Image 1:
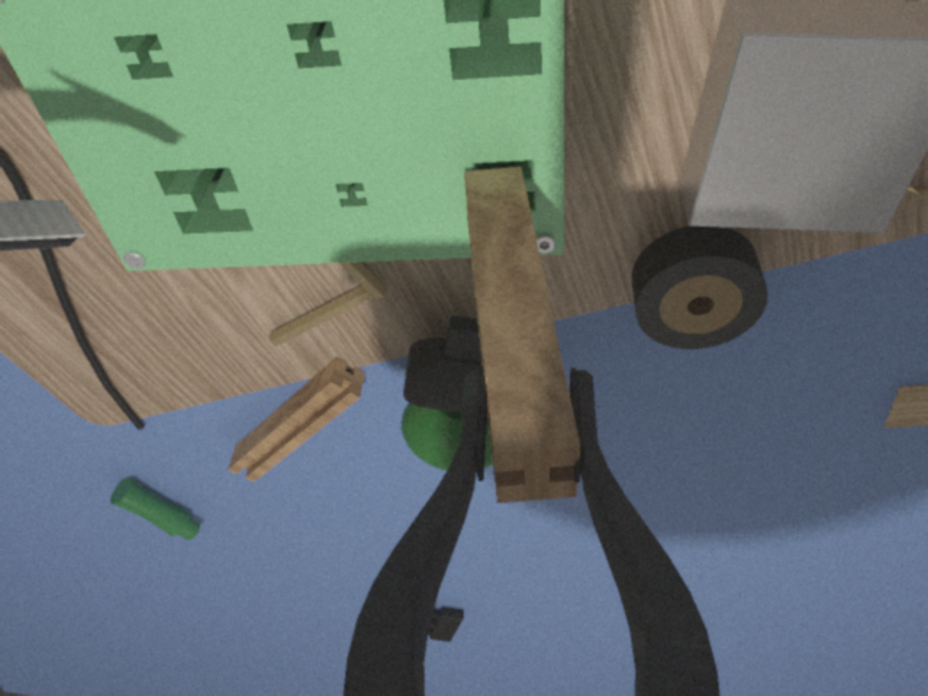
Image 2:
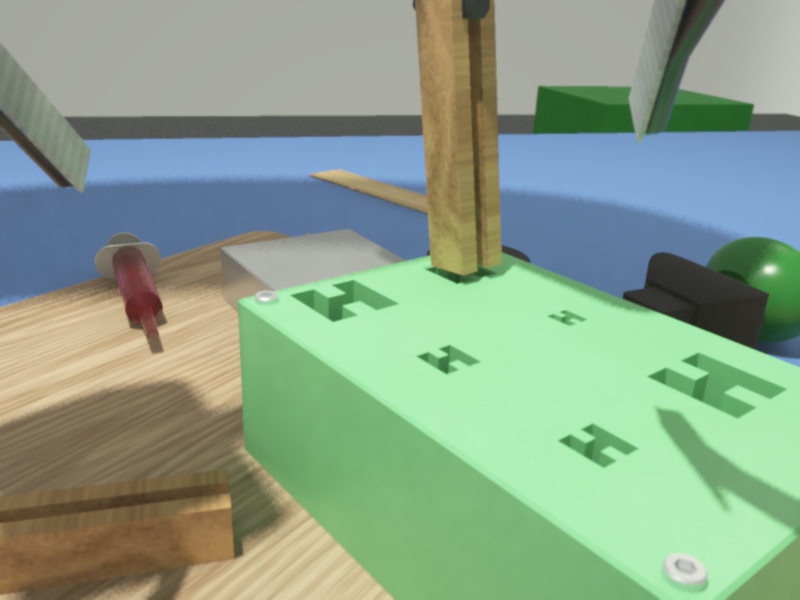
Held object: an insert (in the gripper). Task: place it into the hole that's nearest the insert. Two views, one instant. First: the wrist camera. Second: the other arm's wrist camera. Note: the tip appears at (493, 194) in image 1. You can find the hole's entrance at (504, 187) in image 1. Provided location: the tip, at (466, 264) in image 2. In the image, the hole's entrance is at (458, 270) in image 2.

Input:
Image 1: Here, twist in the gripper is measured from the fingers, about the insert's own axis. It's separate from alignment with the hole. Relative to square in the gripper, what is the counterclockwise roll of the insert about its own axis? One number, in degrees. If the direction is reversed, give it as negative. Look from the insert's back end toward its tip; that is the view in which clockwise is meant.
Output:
0
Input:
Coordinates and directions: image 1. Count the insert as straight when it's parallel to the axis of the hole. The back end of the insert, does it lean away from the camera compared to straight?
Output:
No
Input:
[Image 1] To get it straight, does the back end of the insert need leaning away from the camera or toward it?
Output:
Away from the camera
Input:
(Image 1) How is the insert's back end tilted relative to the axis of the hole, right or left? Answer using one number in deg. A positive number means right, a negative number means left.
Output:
6
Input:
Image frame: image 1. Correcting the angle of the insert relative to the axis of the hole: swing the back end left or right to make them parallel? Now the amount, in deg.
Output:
left, 6°
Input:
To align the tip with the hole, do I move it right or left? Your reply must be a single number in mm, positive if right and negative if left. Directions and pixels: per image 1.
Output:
2.8
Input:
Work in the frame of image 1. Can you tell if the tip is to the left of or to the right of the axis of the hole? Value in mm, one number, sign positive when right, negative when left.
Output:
-2.8
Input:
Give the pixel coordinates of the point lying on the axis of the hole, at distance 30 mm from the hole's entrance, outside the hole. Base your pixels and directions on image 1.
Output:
(502, 262)
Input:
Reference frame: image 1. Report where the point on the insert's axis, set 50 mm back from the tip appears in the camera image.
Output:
(513, 321)
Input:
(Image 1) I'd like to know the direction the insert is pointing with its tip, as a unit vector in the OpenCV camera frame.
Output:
[-0.06, -0.70, 0.71]
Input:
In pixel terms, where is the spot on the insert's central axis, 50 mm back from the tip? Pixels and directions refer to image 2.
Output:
(458, 86)
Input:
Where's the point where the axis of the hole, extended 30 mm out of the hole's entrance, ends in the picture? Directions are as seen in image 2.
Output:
(466, 169)
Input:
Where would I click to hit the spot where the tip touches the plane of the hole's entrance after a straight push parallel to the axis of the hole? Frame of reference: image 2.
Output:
(465, 273)
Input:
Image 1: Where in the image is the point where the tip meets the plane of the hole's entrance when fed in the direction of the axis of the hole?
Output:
(493, 188)
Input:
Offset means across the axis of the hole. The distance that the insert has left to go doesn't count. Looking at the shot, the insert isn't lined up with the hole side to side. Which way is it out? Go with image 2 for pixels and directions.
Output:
Right
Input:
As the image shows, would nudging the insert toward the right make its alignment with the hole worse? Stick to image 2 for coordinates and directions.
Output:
Yes
